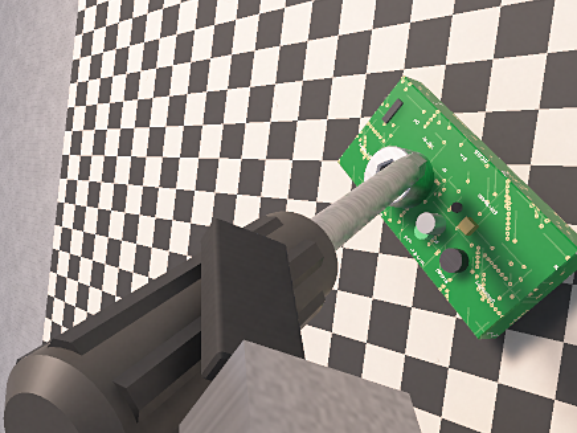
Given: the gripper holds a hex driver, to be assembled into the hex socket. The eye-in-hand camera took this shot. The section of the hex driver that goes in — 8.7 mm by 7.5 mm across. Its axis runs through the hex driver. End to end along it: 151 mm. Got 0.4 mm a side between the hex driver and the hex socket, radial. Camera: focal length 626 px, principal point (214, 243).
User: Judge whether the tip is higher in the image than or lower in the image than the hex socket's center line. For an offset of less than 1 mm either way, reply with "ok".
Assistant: Higher
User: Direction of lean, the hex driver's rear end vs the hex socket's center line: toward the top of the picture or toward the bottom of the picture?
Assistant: Down
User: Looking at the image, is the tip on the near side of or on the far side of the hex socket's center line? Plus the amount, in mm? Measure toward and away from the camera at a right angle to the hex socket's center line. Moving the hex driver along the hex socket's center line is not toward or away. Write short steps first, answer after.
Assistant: Tip at (413, 165), hex socket at (387, 175)
Gap along the axis ≈ 3.8 mm
Pushed straight in, it lands at (420, 167)
Its miss has a component of 29.9 px to the near side
Scale that way ≈ 2.68 px/mm
Offset = 29.9 / 2.68 = 11.2 mm
Final answer: Near side, 11.2 mm
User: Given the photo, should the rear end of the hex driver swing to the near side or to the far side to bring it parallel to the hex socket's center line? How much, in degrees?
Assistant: Far side, 23°
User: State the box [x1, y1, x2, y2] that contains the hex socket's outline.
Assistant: [375, 161, 399, 189]
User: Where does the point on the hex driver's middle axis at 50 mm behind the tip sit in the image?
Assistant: (357, 208)
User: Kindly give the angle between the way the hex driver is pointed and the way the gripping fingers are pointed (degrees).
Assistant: 37°
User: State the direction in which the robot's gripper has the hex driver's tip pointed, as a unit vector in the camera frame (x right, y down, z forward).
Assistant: [0.52, -0.30, 0.80]
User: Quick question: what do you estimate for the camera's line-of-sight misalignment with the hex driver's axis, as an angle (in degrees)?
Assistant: 19°
